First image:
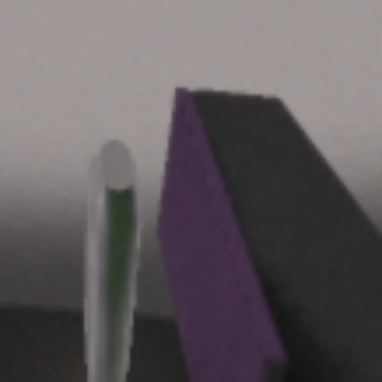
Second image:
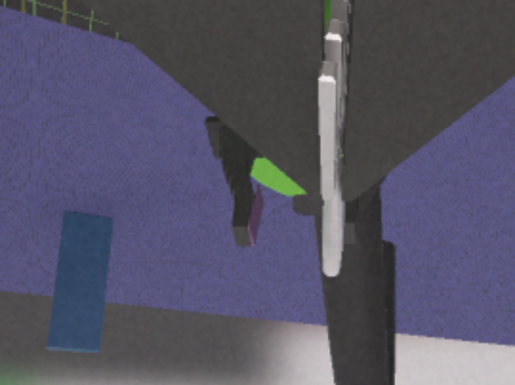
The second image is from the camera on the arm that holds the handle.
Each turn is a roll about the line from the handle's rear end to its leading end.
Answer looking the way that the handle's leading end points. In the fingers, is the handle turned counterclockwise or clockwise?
Clockwise
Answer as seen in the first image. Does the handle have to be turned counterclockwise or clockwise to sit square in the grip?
Clockwise
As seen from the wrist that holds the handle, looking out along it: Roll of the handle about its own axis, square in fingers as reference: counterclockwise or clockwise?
Clockwise
